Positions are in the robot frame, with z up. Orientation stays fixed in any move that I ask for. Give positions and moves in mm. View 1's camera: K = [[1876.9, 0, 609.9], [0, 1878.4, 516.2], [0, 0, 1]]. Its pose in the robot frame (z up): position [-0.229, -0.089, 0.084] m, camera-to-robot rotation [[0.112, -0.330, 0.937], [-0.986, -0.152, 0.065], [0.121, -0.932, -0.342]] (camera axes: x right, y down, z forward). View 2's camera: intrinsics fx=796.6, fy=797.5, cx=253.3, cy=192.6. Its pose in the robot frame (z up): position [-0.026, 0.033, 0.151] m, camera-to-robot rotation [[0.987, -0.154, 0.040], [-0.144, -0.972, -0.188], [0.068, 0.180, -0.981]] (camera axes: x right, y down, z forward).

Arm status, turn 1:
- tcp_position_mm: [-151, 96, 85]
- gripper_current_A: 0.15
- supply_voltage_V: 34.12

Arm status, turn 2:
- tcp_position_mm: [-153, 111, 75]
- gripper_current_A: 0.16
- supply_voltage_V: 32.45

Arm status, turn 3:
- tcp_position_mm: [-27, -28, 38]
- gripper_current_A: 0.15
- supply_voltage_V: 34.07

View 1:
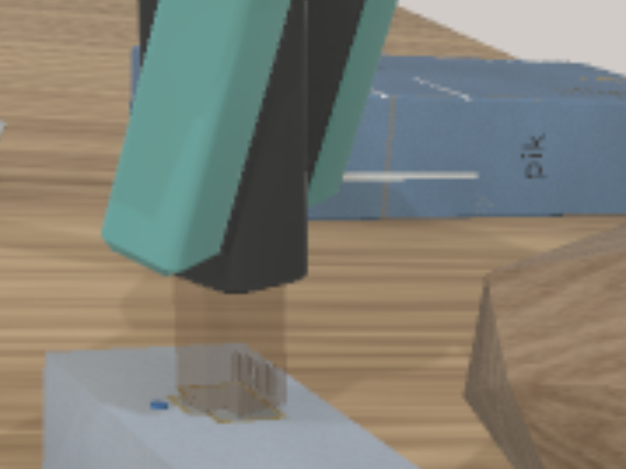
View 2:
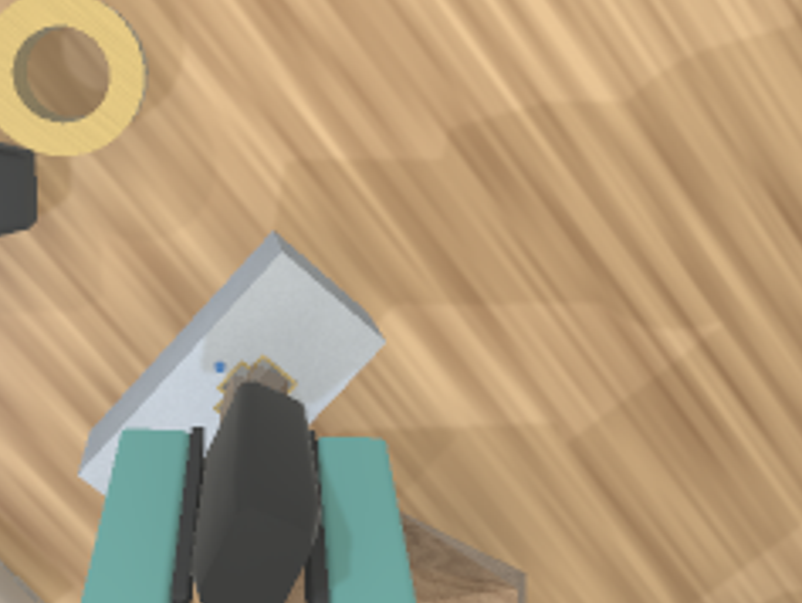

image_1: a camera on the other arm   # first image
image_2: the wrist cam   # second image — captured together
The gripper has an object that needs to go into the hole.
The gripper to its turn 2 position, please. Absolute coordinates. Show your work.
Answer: Now at [-27, -28, 38]
Move by [-126, 139, 37]
x: -27 - 126 = -153
y: -28 + 139 = 111
z: 38 + 37 = 75
Answer: [-153, 111, 75]
